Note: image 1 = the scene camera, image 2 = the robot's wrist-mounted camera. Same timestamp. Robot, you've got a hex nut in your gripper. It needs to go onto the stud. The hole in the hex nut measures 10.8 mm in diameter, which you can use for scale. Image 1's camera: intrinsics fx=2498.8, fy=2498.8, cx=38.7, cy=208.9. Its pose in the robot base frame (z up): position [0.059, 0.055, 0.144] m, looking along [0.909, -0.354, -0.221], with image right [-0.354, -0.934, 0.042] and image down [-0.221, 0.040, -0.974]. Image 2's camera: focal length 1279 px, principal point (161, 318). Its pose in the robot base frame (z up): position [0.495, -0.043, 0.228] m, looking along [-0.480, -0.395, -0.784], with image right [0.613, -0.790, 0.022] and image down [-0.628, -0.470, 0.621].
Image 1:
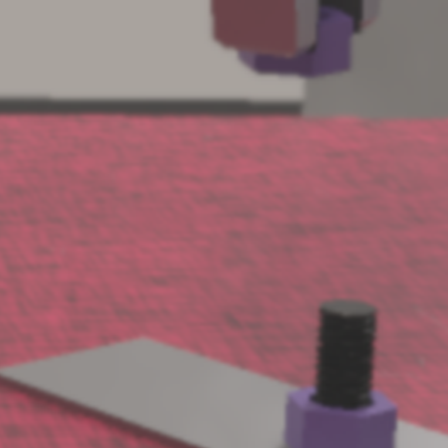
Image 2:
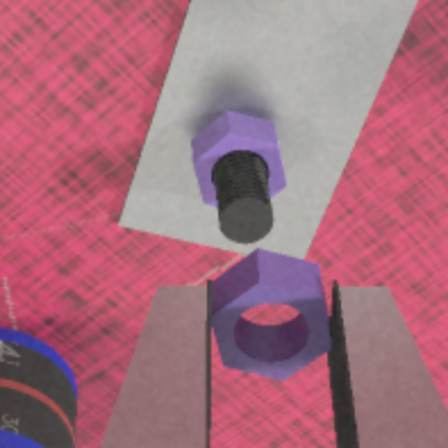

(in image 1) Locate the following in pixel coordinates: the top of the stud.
(348, 306)
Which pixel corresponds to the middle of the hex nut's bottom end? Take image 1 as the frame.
(293, 66)
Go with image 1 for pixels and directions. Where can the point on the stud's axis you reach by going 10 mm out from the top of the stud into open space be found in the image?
(353, 246)
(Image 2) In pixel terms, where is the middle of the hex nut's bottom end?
(269, 296)
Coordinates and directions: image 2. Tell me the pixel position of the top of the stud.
(246, 222)
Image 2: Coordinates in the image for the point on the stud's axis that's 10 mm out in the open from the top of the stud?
(250, 255)
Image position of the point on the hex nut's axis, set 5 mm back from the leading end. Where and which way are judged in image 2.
(270, 317)
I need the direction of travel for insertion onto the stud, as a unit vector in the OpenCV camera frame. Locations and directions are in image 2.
[-0.02, -0.62, 0.78]
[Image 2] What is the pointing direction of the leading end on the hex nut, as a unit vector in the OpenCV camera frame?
[0.03, -0.62, 0.78]
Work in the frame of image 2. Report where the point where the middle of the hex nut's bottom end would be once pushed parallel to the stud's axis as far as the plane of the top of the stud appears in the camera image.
(249, 161)
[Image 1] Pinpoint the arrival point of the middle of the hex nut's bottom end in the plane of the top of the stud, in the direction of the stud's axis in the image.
(278, 293)
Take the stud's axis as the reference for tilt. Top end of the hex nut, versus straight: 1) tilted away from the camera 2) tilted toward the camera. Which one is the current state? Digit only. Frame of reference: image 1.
2
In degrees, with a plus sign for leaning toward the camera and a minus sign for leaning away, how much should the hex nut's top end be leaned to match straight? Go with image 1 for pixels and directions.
-3°
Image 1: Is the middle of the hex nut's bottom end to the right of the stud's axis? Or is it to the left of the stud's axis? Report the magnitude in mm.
11.5 mm left
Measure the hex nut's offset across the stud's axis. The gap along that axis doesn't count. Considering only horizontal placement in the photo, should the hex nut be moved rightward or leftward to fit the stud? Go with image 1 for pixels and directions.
It should be moved rightward.
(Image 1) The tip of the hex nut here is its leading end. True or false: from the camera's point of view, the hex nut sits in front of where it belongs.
False
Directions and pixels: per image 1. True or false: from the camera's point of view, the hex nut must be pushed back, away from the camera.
False
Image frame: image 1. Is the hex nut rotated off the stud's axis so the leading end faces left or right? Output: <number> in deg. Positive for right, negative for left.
+1
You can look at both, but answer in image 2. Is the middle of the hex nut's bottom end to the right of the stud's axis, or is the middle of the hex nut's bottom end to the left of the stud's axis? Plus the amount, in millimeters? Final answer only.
2.0 mm right
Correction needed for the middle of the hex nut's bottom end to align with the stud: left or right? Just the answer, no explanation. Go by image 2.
Left
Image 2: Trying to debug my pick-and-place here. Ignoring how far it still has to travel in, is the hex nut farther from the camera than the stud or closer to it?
Closer
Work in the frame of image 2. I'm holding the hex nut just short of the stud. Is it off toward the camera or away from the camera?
It's off toward the camera.
